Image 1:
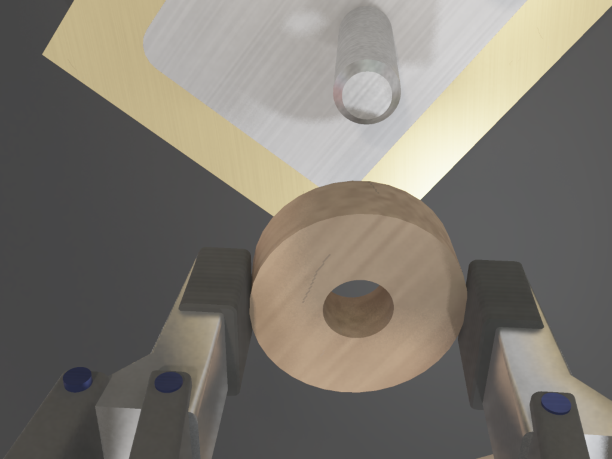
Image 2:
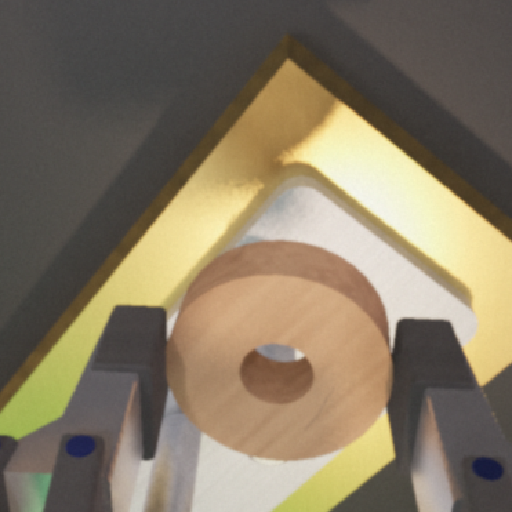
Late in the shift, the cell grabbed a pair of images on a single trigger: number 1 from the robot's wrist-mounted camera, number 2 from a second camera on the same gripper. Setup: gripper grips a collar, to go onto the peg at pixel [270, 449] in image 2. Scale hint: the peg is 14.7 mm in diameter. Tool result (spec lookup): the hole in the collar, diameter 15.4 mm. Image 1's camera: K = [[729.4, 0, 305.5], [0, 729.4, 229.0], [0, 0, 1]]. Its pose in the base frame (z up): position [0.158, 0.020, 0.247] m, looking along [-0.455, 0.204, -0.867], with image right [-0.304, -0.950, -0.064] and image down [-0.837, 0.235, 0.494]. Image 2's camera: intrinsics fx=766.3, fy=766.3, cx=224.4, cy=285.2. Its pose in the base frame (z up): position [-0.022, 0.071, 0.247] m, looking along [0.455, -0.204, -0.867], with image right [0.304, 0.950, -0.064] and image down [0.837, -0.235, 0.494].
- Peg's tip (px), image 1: (367, 95)
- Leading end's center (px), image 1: (353, 270)
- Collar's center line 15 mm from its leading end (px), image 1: (358, 308)
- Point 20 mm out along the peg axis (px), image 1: (367, 130)
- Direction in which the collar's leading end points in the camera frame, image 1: [-0.02, -0.49, 0.87]
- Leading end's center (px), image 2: (282, 333)
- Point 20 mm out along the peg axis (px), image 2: (269, 507)
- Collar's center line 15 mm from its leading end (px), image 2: (276, 372)
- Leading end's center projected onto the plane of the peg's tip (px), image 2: (282, 317)
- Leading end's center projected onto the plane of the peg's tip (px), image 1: (353, 255)
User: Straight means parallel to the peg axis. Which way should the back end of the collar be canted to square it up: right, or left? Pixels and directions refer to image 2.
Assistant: It should be canted right.
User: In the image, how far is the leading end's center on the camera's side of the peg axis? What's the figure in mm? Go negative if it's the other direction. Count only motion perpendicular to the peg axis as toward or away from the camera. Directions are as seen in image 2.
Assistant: +40.2
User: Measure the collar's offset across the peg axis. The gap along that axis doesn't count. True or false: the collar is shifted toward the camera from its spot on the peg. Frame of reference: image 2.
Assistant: True
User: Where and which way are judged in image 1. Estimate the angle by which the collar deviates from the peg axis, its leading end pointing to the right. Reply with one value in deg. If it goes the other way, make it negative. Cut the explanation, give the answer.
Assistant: -5
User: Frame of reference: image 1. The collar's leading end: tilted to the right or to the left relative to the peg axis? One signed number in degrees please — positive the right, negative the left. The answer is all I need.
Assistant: -5
